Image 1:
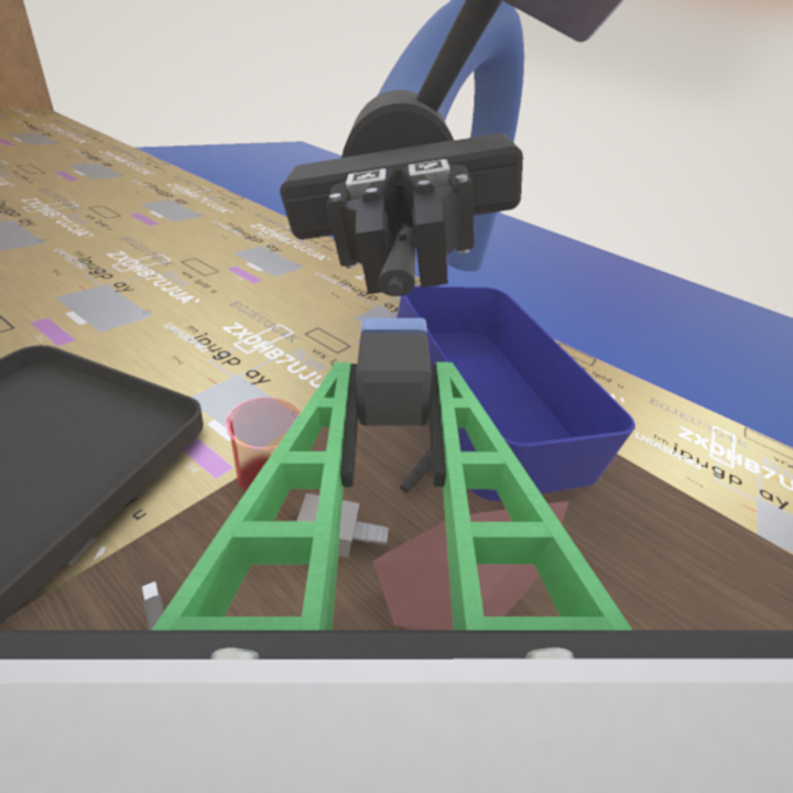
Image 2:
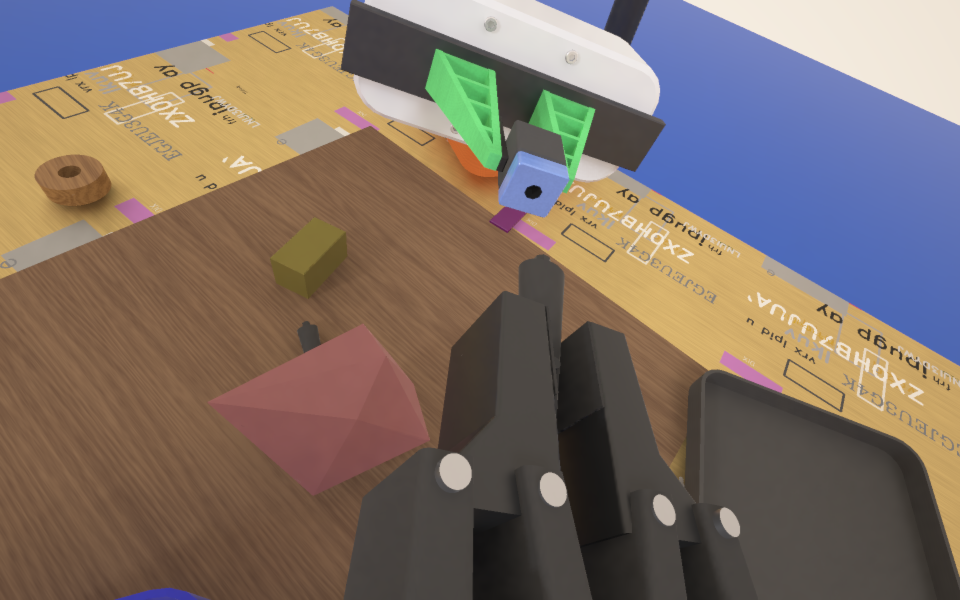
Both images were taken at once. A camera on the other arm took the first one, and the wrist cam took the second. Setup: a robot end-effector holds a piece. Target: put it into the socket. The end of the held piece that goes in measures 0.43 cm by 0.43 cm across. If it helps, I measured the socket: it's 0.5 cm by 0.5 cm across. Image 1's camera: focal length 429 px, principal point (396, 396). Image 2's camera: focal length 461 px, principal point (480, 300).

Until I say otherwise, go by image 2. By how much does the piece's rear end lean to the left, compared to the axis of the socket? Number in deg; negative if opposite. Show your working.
Tip at (541, 260)
10 mm back along its center line: (541, 289)
If it were straight, that would be at (545, 290)
The difference has a component of 3.9 px to the left
At about 4.21 px/mm, that's 3.9 / 4.21 = 0.9 mm
Its rear end leans asin(0.9 / 10) = 5° that way, so its tip points to the right
=> 5

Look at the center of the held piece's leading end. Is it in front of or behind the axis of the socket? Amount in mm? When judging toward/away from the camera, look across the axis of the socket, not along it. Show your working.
Image 2: tip at (541, 260), socket at (533, 192)
Image 1: tip at (394, 290), socket at (393, 344)
Let g be the gap along the axis, d the offset away from image 2's camera, and s the offset to the right in image 2
s ≈ 0.4 mm
In image 2 it looks 17.0 mm out along the axis: 0.62 g + 0.78 d = 17.0
In image 1 it looks 16.8 mm out along the axis: 0.55 g - 0.72 d + 0.42 s = 16.8
Solving: g = 28.8 mm, d = -1.1 mm
=> In front, 1.1 mm
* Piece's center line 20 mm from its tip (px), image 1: (400, 264)
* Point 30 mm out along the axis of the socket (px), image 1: (393, 291)
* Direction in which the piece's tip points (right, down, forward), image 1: [-0.10, 0.64, -0.76]
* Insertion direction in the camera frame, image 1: [0.00, 0.65, -0.76]
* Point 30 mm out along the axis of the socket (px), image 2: (541, 267)
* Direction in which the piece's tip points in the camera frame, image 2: [0.10, -0.75, 0.65]
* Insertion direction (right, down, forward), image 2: [0.01, -0.78, 0.63]
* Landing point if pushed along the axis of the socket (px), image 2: (534, 189)
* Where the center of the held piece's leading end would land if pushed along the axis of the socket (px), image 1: (394, 340)

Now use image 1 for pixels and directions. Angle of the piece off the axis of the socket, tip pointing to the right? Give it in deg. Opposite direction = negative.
-6

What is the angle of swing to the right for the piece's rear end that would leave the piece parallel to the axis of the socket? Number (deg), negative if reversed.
-6
